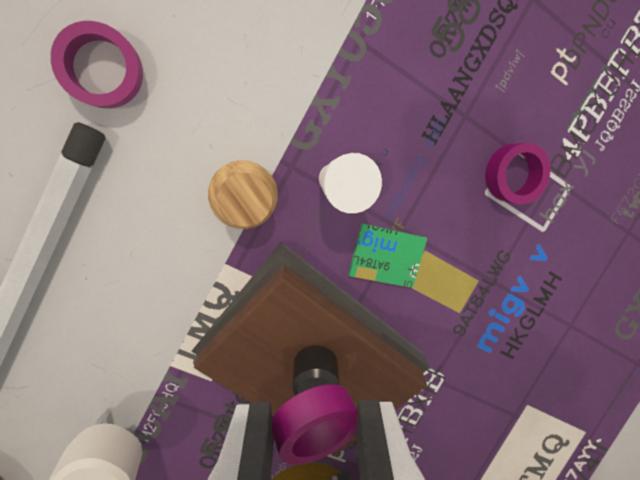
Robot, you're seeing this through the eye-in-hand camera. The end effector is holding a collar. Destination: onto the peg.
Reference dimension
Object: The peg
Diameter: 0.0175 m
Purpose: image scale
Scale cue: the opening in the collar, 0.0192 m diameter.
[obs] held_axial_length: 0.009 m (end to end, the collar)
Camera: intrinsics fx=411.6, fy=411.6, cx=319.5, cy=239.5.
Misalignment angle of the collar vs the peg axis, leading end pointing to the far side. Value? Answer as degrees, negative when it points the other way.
-14

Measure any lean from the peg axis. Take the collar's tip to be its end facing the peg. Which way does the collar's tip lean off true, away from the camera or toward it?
Toward

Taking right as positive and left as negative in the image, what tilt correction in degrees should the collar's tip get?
21°

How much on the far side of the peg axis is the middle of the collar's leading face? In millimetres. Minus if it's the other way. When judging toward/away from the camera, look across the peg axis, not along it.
-8
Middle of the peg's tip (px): (316, 391)
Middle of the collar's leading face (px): (310, 411)
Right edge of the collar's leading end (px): (348, 396)
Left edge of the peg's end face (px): (297, 391)
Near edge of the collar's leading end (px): (313, 386)
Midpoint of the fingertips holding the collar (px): (314, 421)
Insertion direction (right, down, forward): [-0.02, -0.42, 0.91]
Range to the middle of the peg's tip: 16.0 cm
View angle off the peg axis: 45 degrees
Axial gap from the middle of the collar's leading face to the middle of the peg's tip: 16 mm
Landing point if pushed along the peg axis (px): (310, 374)
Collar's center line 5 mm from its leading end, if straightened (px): (310, 424)
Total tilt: 25 degrees
